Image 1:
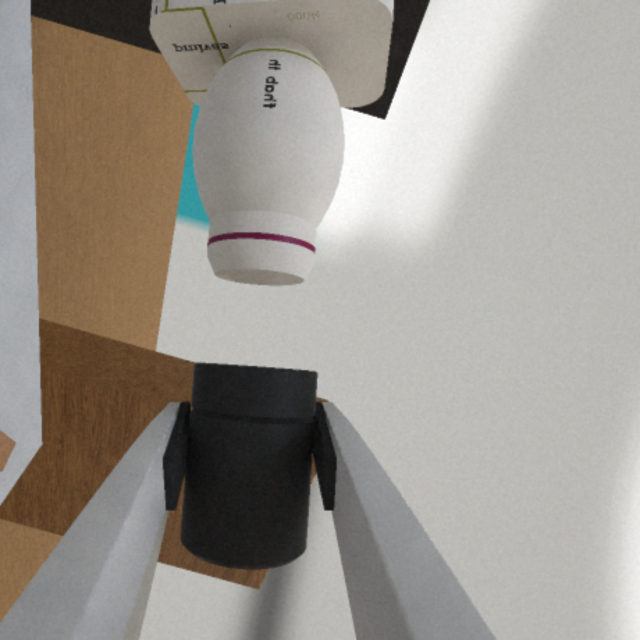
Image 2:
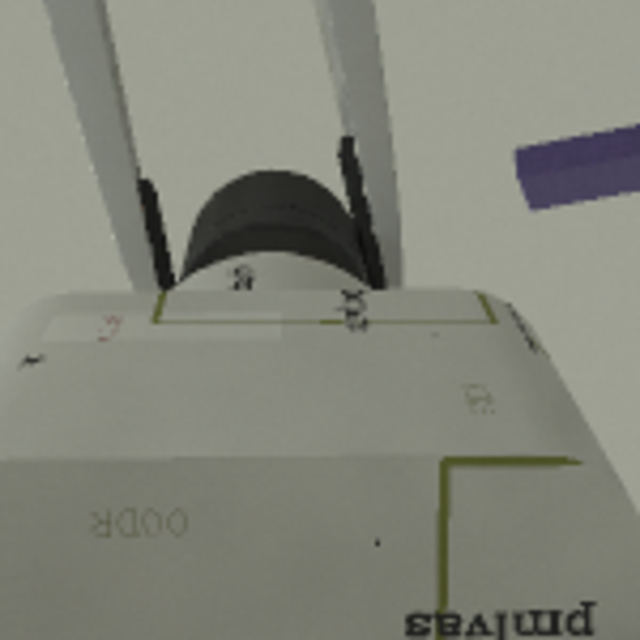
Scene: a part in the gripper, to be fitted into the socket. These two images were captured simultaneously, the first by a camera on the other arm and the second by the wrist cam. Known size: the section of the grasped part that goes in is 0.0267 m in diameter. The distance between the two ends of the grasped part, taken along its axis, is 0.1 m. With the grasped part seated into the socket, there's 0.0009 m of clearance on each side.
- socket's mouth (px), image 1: [256, 366]
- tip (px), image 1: [259, 278]
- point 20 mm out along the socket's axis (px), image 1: [262, 288]
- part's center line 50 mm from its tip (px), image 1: [273, 84]
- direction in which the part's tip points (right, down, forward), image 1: [-0.07, 1.00, -0.06]
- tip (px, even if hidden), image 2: [272, 337]
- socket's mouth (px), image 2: [272, 320]
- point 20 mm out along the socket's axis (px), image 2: [272, 360]
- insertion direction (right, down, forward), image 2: [-0.03, -0.29, 0.96]
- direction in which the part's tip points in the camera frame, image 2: [-0.03, -0.29, 0.96]
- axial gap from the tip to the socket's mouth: 22.0 mm
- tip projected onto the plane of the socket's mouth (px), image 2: [273, 295]
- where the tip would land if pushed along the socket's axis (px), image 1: [252, 366]
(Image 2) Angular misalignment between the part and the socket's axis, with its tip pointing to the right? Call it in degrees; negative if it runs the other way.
0
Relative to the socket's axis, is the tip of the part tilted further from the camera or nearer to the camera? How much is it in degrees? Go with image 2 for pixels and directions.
0°
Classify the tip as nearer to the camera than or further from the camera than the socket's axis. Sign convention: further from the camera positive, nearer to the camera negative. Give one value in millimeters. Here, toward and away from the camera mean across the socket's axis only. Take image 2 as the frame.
-4.0
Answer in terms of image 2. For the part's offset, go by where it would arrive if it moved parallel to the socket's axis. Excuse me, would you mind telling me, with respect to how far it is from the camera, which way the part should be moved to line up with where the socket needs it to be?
Farther from the camera
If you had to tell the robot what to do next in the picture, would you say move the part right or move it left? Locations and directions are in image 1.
I'd say move it right.
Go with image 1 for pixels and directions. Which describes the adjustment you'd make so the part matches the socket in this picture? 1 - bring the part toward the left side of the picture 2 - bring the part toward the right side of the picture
2
